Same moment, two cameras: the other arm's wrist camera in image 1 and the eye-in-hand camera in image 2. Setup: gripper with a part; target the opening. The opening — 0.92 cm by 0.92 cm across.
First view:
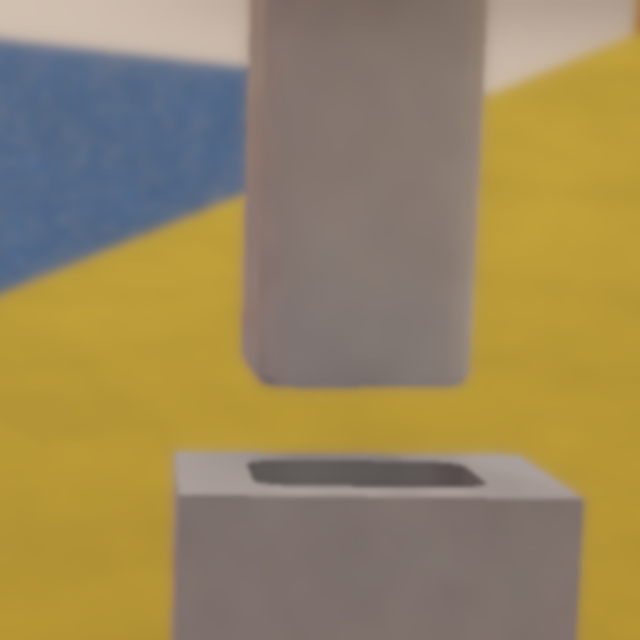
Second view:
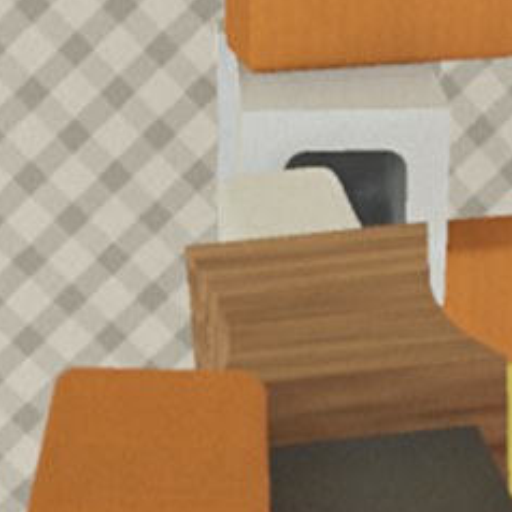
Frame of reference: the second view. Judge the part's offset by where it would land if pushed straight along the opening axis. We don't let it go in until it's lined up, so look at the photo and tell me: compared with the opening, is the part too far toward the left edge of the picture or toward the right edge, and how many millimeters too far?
Toward the left edge, 5.0 mm

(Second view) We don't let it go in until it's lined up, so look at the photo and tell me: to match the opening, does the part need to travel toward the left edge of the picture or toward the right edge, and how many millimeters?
Toward the right edge, 5.0 mm

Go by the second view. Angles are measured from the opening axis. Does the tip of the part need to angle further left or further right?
Further right

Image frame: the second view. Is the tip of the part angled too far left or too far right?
Too far left

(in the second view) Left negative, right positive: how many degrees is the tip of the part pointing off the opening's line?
-4°

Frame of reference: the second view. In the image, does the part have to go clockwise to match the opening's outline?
Yes.

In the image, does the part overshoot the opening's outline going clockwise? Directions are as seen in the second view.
No.
